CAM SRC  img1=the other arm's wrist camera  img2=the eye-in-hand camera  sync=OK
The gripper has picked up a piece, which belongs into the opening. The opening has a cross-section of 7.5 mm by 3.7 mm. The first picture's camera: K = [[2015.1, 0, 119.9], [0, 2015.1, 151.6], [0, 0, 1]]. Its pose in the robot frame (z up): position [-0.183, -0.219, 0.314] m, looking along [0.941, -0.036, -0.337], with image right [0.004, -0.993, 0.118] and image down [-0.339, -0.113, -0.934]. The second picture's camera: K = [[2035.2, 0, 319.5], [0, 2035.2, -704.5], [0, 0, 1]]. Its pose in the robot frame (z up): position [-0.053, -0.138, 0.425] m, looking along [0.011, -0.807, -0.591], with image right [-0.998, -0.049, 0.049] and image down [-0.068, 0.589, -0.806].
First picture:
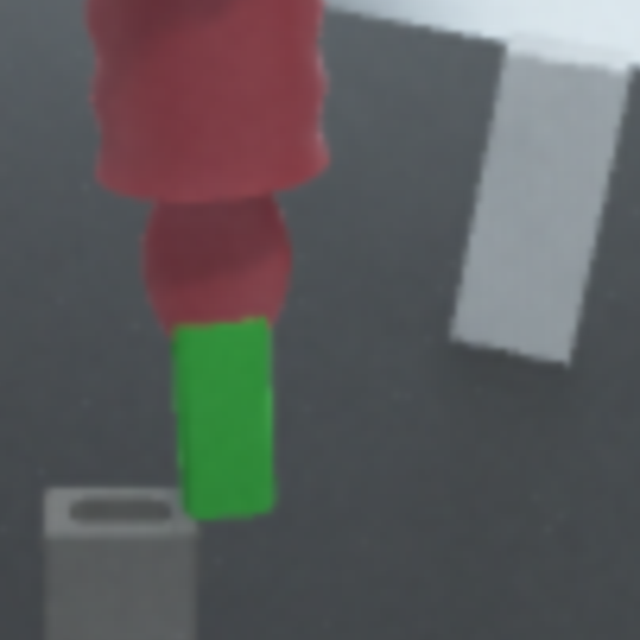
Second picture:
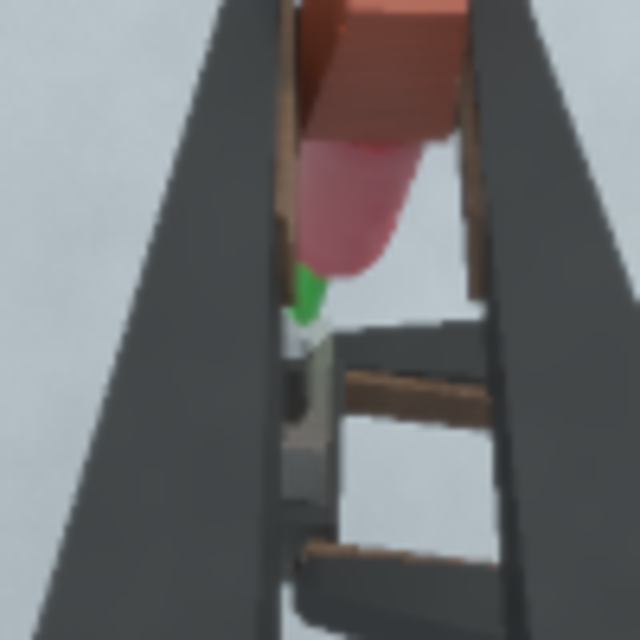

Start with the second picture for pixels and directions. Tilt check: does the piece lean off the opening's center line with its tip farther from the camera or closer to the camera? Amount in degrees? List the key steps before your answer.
Tip at (303, 286)
50 mm back along its center line: (371, 61)
If it were straight, that would be at (312, 16)
The difference has a component of 41.7 px closer to the camera
At about 12.88 px/mm, that's 41.7 / 12.88 = 3.2 mm
Its back end leans asin(3.2 / 50) = 4° that way, so its tip points farther from the camera
Answer: Farther, 4°

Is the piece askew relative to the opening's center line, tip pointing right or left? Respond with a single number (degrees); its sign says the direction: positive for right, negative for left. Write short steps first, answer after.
Tip at (303, 286)
50 mm back along its center line: (371, 61)
If it were straight, that would be at (312, 16)
The difference has a component of 59.1 px right
At about 13.58 px/mm, that's 59.1 / 13.58 = 4.4 mm
Its back end leans asin(4.4 / 50) = 5° that way, so its tip points left
Answer: -5

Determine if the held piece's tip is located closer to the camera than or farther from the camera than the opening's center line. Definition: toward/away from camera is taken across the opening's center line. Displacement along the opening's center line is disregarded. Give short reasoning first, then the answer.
The second picture: tip at (303, 286), opening at (289, 379)
The first picture: tip at (228, 506), opening at (120, 510)
Let g be the gap along the axis, d the offset away from the second picture's camera, and s the offset to the right in the second picture
s ≈ 1.0 mm
In the second picture it looks 7.5 mm out along the axis: 0.33 g + 0.95 d - 0.01 s = 7.5
In the first picture it looks 0.4 mm out along the axis: 0.88 g + 0.01 d - 0.48 s = 0.4
Solving: g = 0.9 mm, d = 7.6 mm
Answer: Farther
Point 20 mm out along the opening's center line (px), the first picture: (121, 252)
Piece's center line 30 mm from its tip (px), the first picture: (209, 120)
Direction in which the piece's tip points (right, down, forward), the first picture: [0.06, 0.91, 0.40]
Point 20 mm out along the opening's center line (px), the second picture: (292, 289)
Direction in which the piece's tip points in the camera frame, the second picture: [-0.10, 0.68, 0.72]
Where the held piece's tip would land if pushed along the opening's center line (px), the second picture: (303, 289)
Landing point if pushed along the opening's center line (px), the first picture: (228, 516)
